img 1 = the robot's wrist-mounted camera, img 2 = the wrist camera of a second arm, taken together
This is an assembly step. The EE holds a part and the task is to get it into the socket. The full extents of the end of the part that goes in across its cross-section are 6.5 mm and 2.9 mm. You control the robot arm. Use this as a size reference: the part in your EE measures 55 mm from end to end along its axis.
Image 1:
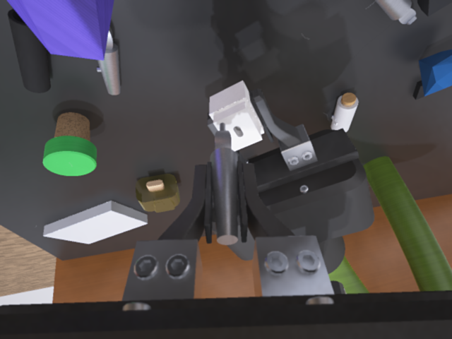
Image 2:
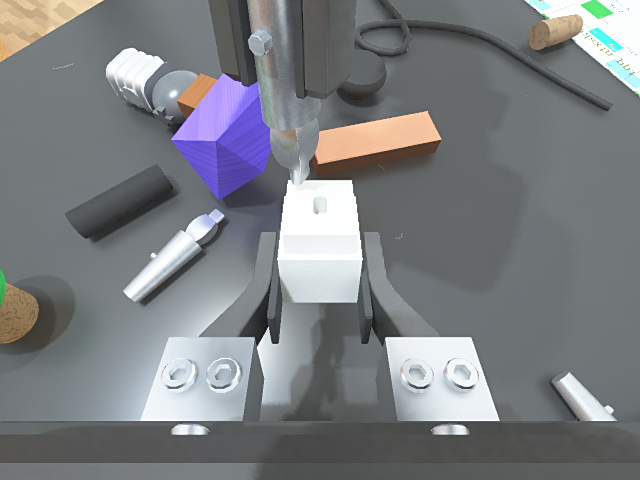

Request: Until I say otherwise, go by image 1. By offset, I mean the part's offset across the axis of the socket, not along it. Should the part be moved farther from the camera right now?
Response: Yes
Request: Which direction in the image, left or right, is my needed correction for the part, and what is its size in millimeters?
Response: Right, 7.5 mm
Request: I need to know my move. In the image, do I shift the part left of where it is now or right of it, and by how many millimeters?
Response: Right of it, 7.5 mm
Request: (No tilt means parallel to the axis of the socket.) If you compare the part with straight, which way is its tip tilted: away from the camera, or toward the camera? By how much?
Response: Toward the camera, 8 degrees
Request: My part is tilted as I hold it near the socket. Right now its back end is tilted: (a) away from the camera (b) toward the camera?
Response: a
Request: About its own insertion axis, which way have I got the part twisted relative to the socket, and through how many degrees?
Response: Clockwise, through 27 degrees.
